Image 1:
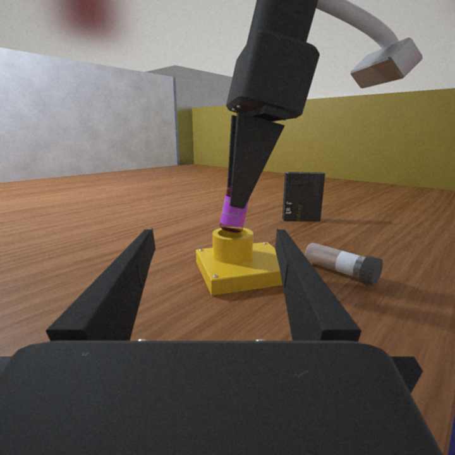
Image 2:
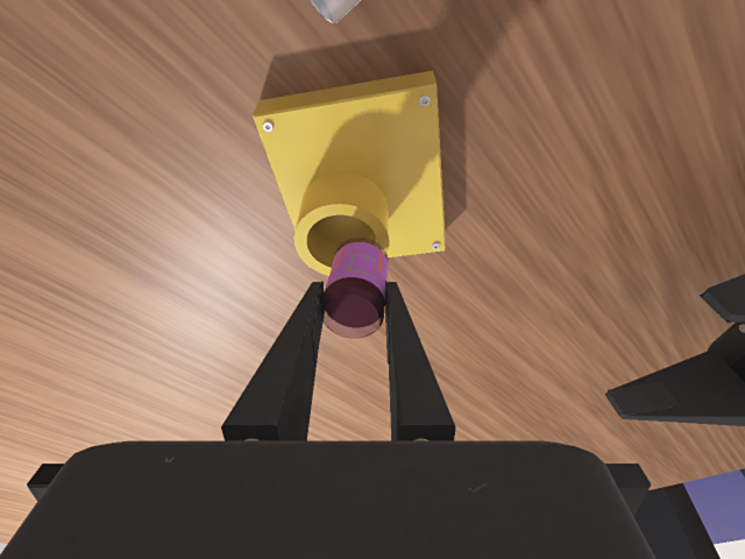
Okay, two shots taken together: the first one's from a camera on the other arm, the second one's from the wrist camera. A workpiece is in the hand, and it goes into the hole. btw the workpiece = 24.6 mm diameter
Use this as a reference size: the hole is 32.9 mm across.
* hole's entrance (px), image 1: (232, 232)
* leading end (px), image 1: (230, 229)
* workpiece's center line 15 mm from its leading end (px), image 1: (233, 216)
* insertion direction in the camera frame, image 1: [0.00, 0.95, 0.31]
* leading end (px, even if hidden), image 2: (362, 259)
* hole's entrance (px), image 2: (341, 243)
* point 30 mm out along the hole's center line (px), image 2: (338, 290)
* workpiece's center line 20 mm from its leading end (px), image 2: (357, 282)
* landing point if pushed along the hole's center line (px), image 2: (362, 249)
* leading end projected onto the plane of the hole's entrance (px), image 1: (230, 235)
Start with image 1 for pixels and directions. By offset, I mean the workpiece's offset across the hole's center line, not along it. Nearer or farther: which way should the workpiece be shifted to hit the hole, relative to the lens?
Farther
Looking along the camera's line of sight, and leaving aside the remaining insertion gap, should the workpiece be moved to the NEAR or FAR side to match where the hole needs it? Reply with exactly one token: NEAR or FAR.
FAR
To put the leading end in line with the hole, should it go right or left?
right
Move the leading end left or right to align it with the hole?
right
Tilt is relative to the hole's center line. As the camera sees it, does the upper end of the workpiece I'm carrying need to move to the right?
No
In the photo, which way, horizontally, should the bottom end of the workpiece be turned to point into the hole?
Right
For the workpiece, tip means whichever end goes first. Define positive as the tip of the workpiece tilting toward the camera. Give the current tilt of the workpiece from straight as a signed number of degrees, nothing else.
6
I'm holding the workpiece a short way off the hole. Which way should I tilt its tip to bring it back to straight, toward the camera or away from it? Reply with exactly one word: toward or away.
away
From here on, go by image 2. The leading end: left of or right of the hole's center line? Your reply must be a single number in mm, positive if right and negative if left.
9.7
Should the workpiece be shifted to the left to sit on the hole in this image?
Yes
